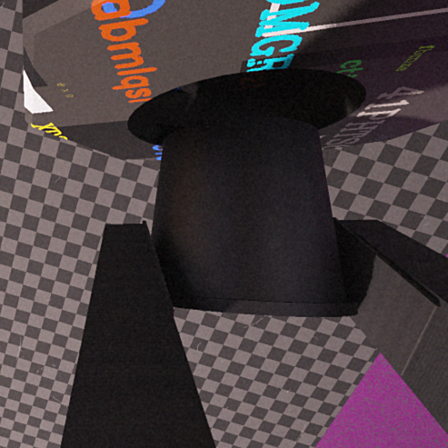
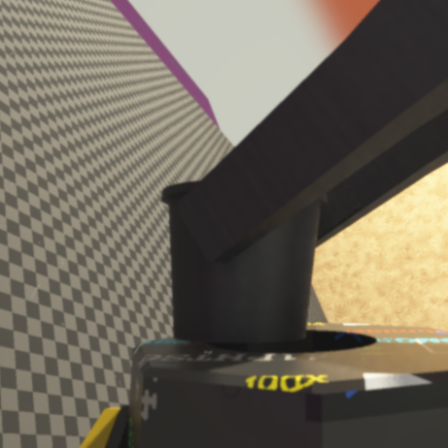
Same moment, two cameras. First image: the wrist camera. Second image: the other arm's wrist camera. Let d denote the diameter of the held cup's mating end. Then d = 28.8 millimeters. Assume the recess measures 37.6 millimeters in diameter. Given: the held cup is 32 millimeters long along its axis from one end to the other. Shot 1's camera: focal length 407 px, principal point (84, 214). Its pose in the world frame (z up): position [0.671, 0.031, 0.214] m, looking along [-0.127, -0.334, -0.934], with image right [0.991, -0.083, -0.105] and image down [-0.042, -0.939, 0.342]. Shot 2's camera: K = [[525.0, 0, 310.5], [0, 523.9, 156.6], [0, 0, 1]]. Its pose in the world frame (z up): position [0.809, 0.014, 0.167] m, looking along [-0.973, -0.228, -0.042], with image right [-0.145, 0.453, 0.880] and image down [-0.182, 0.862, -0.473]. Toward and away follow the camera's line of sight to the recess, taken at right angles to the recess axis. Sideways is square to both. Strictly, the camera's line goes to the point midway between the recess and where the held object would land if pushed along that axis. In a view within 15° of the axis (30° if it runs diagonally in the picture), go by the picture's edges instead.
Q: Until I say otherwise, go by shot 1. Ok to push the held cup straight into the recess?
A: Not yet. Swing the held cup's back end 2.5° to the right, pivoting on its leading end. Shift the held cup 12 mm nearer to the camera. Then push it straight in.
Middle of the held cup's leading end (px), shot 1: (236, 142)
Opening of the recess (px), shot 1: (235, 119)
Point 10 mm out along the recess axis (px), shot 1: (238, 176)
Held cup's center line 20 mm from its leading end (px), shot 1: (236, 242)
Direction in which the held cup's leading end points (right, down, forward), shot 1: [0.04, -0.99, 0.12]
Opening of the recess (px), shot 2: (292, 339)
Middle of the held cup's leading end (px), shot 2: (240, 336)
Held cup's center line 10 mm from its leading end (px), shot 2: (242, 290)
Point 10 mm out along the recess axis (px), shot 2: (292, 293)
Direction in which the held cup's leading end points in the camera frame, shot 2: [-0.01, 0.97, -0.25]
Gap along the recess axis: 1 mm
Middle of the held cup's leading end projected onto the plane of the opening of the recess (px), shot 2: (240, 340)
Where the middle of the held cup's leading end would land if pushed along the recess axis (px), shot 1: (235, 138)
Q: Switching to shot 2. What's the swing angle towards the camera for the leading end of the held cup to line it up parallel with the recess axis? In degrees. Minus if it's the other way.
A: -2.5
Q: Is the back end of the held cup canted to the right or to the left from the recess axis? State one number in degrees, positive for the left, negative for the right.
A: -1.1
